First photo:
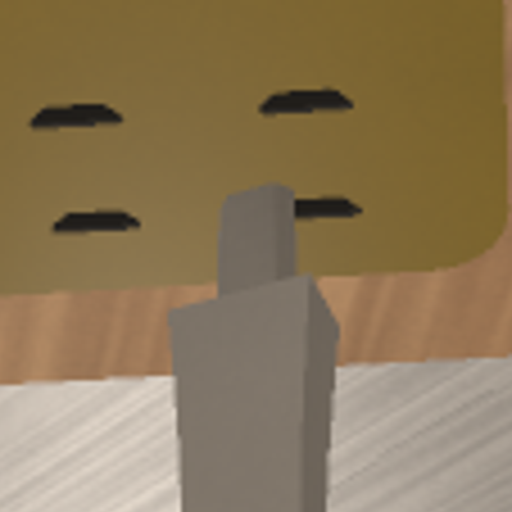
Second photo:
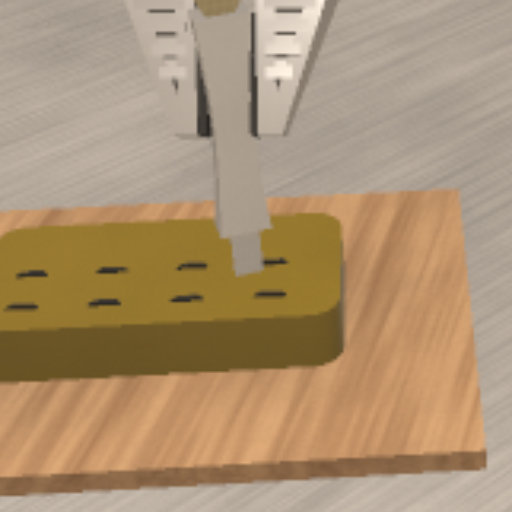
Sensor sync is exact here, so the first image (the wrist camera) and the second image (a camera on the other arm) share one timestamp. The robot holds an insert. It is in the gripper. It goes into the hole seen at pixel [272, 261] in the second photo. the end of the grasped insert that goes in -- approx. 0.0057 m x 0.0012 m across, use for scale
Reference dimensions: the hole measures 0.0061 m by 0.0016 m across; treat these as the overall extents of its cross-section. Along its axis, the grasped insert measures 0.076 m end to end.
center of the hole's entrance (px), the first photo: (305, 101)
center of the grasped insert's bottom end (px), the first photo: (254, 194)
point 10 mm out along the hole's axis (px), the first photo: (308, 210)
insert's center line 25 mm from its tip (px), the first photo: (253, 502)
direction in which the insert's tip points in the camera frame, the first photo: [0.00, -0.58, 0.81]
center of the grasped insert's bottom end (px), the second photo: (248, 271)
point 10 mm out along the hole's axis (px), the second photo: (268, 220)
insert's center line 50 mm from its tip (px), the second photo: (222, 45)
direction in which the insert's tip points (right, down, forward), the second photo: [0.02, 0.85, 0.52]
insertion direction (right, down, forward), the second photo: [0.02, 0.85, 0.52]
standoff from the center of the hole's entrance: 2.4 mm
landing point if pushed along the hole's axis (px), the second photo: (250, 281)
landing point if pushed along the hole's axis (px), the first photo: (254, 169)
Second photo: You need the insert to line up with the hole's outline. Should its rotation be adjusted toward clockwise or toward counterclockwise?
It should be adjusted toward clockwise.
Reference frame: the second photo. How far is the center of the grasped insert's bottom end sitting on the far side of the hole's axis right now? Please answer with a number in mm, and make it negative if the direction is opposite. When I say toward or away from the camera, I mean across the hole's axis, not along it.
-5.7
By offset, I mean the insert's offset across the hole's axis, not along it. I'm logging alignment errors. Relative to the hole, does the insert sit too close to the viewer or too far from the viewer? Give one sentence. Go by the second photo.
It sits too close to the viewer.
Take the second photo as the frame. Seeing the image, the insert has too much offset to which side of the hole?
The left
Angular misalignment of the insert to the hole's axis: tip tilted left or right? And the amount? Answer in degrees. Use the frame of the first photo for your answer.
0°
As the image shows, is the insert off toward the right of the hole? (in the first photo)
No
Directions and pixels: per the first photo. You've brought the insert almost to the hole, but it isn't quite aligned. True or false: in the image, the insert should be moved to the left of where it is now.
False
